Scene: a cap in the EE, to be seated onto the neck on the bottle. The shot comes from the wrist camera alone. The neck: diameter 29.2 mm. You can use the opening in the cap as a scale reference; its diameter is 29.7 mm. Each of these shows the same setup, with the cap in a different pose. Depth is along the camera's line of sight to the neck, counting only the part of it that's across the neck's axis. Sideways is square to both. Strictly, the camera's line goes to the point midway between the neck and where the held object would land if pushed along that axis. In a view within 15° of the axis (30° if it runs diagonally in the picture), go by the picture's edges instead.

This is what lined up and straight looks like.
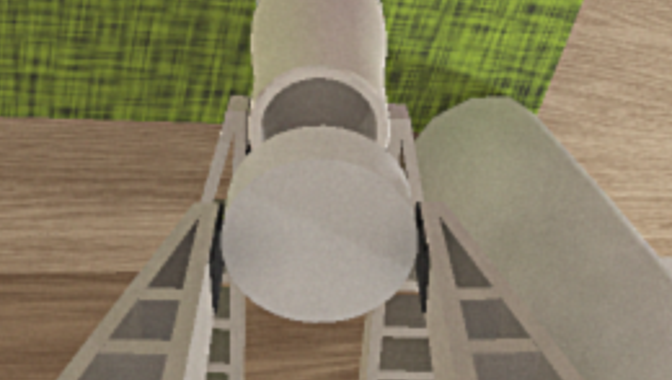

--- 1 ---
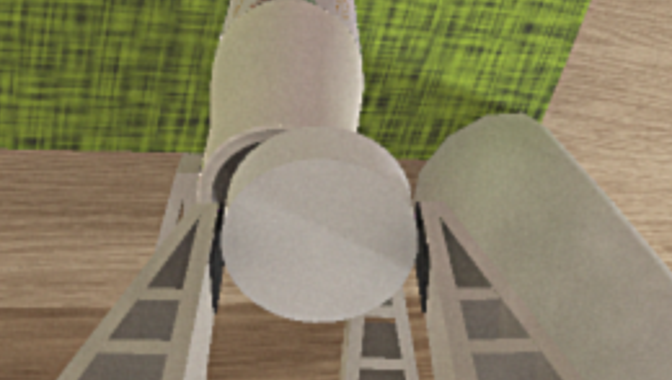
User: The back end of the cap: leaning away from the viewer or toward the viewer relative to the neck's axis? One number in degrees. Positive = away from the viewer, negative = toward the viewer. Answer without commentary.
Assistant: 0.0
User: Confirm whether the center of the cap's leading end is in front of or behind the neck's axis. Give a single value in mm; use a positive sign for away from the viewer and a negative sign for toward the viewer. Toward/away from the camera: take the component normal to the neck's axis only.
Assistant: -0.4
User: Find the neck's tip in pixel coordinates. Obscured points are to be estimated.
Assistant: (278, 199)

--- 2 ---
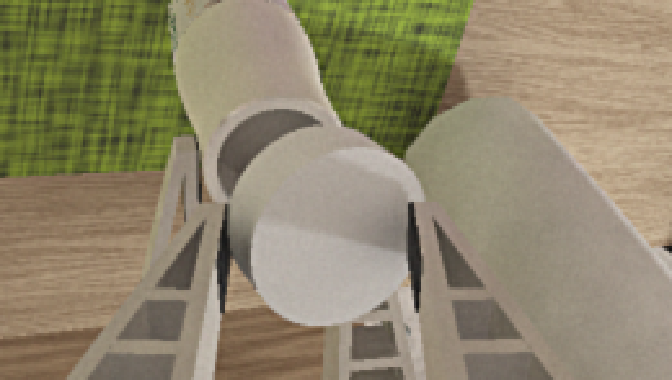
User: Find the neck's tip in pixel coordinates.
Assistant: (278, 165)

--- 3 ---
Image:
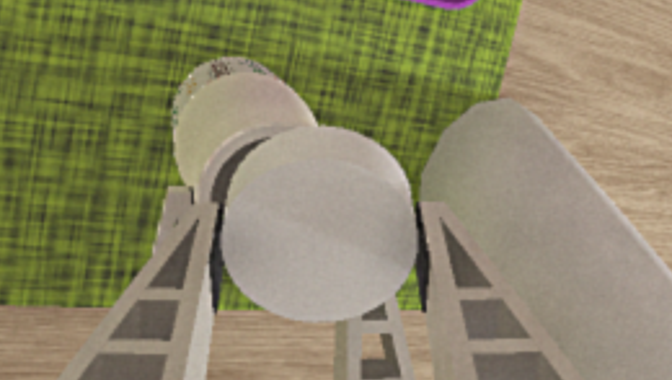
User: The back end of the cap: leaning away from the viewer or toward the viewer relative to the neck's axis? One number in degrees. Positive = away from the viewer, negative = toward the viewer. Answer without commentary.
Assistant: 10.2
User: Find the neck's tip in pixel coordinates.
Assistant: (276, 201)

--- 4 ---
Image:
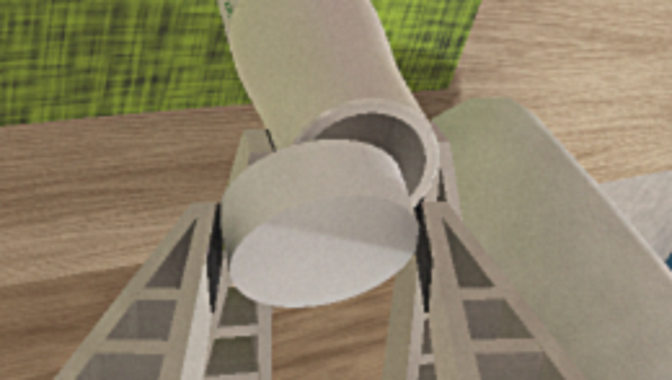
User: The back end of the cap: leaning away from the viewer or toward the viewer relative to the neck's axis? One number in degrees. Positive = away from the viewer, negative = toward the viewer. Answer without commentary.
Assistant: 16.9
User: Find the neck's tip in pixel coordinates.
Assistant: (362, 170)

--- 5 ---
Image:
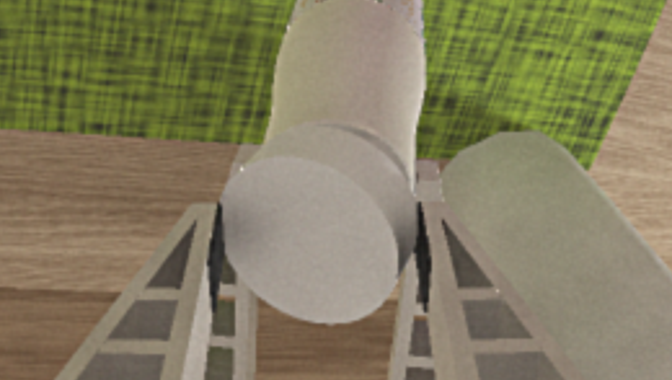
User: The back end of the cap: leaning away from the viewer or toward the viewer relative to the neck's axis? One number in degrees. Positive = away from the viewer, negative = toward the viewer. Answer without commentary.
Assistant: 2.6
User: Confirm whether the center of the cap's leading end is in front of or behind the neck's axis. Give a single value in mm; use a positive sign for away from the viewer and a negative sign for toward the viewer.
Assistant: 0.2
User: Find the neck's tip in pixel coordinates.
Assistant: (332, 193)

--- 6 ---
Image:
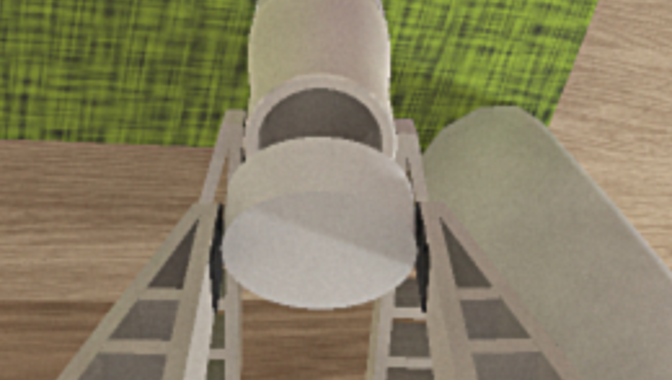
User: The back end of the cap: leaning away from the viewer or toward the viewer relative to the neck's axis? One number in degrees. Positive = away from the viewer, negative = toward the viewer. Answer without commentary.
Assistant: 20.7
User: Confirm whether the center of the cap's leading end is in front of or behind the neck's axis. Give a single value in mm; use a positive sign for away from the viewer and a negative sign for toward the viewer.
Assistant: 2.1
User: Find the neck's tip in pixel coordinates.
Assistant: (319, 146)

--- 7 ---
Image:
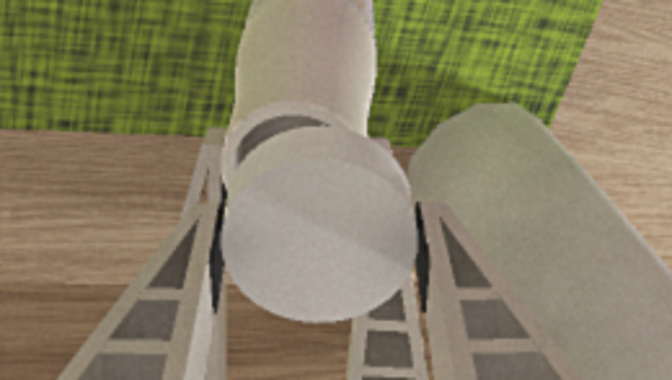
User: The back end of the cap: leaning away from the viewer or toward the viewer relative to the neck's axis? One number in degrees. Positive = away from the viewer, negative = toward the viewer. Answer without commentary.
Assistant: -0.4
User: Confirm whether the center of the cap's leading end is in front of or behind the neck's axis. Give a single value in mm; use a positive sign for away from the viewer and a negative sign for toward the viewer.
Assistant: -4.0
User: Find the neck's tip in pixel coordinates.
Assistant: (294, 169)
